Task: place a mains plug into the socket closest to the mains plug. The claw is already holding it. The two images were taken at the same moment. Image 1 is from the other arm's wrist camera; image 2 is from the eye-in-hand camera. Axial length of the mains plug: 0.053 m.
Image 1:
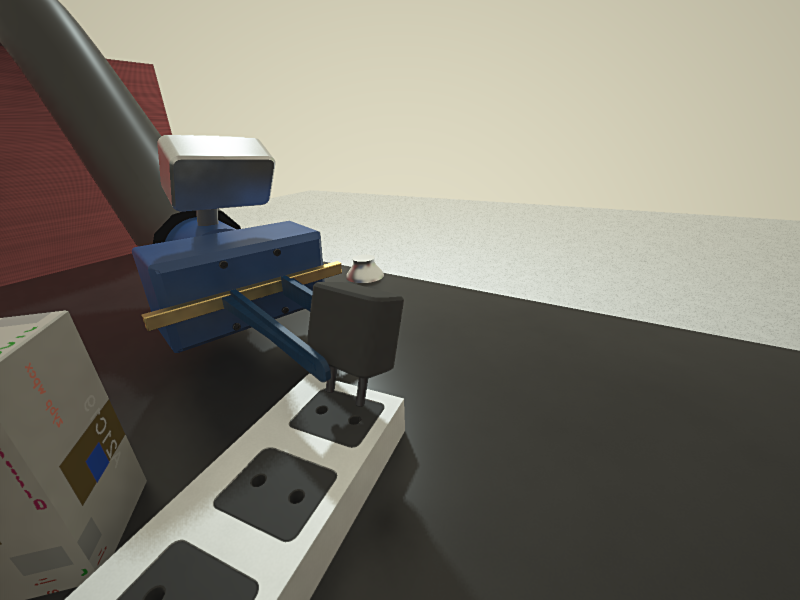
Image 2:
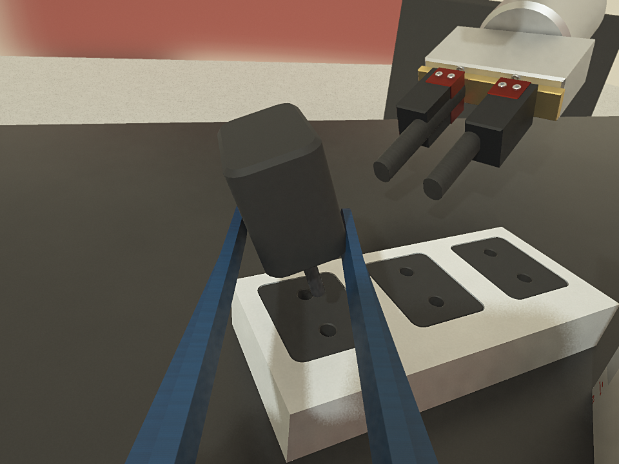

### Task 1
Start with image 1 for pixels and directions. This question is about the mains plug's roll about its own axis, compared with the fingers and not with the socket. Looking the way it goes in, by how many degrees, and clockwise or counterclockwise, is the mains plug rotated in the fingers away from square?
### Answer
It's rotated 13.0° counterclockwise away from square.
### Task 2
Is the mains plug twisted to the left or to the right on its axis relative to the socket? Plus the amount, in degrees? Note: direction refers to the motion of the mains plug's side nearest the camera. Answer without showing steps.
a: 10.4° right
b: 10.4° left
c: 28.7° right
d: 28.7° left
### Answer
b
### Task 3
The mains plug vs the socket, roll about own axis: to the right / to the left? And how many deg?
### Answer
left, 10.4°
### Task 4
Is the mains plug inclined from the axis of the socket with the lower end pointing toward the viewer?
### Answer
yes
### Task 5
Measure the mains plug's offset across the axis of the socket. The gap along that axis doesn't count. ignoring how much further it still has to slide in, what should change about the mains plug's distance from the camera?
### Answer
make it farther
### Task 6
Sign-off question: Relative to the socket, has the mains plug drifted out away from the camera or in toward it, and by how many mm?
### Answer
In toward the camera, 3 mm
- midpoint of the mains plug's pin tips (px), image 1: (344, 398)
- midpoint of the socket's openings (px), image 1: (337, 414)
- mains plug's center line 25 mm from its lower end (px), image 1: (351, 347)
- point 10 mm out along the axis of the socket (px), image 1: (335, 398)
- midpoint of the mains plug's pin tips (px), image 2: (312, 275)
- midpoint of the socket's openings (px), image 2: (315, 311)
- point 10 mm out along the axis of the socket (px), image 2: (318, 288)
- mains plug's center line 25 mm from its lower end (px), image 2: (291, 215)
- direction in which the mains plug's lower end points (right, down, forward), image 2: [0.25, 0.78, 0.57]
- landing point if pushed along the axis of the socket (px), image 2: (309, 302)
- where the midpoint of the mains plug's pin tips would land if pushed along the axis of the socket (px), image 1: (346, 417)
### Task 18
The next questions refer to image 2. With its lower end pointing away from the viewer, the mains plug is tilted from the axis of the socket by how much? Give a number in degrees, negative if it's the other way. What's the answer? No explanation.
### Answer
+6.2
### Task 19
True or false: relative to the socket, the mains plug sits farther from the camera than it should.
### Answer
True
